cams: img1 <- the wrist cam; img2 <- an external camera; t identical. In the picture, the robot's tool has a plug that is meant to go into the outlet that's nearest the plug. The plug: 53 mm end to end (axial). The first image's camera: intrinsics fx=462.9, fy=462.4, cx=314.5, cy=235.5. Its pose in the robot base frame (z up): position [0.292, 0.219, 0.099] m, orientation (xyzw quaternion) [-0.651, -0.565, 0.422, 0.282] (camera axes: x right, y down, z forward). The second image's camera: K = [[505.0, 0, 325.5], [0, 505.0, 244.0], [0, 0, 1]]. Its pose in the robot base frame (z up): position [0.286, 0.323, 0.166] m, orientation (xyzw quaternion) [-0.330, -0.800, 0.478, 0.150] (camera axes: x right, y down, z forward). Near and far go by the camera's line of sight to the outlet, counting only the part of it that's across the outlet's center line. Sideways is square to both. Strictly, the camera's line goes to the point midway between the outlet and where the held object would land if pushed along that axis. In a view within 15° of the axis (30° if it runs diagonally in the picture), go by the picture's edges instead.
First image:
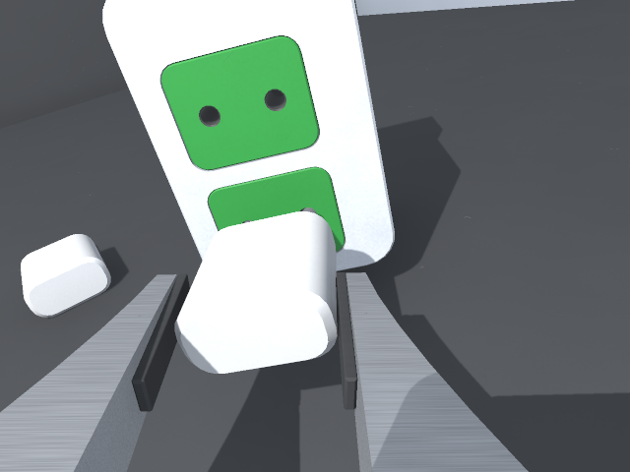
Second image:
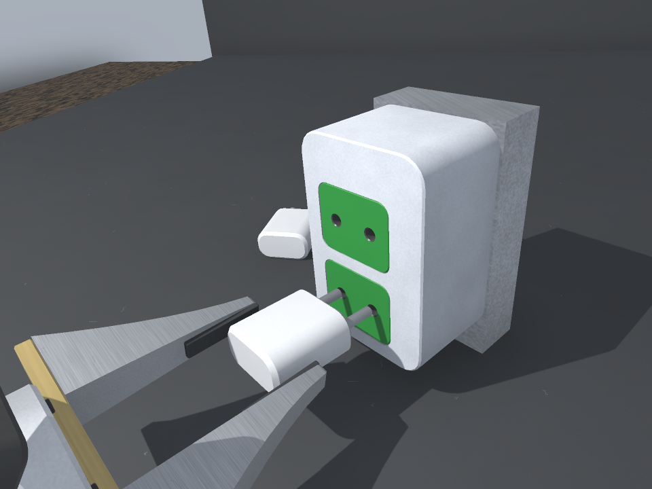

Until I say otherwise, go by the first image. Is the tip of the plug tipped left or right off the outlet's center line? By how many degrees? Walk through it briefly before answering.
Tip at [279, 219]
50 mm back along its center line: [256, 329]
If it were straight, that would be at [265, 328]
The difference has a component of 8.9 px left
At about 4.69 px/mm, that's 8.9 / 4.69 = 1.9 mm
Its tail end leans asin(1.9 / 50) = 2° that way, so its tip points right
=> Right, 2 degrees
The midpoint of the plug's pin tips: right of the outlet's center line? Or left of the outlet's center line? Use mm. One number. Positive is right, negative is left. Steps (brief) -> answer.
Tip at [279, 219], outlet at [278, 222]
Gap along the axis ≈ 2.5 mm
Pushed straight in, it lands at [279, 215]
Its miss has a component of 0.6 px right
Scale that way ≈ 3.2 px/mm
Offset = 0.6 / 3.2 = 0.2 mm
=> +0.2
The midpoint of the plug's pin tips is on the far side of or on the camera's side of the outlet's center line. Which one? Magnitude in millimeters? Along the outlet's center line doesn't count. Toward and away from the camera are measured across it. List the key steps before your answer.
The first image: tip at [279, 219], outlet at [278, 222]
The second image: tip at [354, 301], outlet at [356, 301]
Let g be the gap along the axis, d the offset away from the first image's camera, and s the offset to the right in the first image
s ≈ 0.2 mm
In the first image it looks -1.0 mm out along the axis: 0.48 g + 0.88 d = -1.0
In the second image it looks 0.8 mm out along the axis: 0.83 g + 0.51 d - 0.21 s = 0.8
Solving: g = 2.6 mm, d = -2.5 mm
=> Camera's side, 2.5 mm
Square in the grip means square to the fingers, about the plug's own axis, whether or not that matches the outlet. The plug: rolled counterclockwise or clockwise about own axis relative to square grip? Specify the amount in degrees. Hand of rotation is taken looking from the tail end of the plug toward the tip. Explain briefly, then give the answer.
Across its tip, its midline runs from [243, 227] to [315, 211]
Square in the fingers, that would run from [241, 219] to [316, 219]
So it's rolled about 14° counterclockwise
=> Counterclockwise, 14 degrees
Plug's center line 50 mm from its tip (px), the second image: [257, 357]
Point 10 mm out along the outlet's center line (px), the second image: [340, 312]
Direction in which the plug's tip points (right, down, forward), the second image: [0.76, -0.37, 0.53]
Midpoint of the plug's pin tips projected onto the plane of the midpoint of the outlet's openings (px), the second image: [358, 298]
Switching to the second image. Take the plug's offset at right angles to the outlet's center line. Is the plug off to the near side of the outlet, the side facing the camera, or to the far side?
near
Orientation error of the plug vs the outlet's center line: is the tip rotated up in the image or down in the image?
Down
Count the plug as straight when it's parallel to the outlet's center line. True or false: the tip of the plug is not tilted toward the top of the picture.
True
